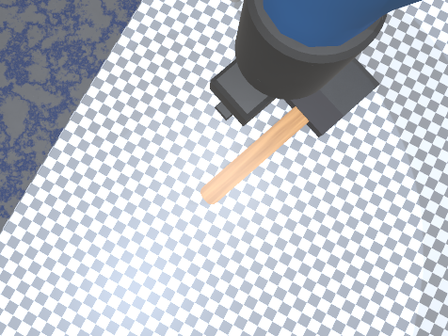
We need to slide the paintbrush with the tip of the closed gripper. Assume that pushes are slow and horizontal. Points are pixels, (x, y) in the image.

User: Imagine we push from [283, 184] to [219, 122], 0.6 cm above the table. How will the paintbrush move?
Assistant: It slides, and turns clockwise by about 30° (seen from above).
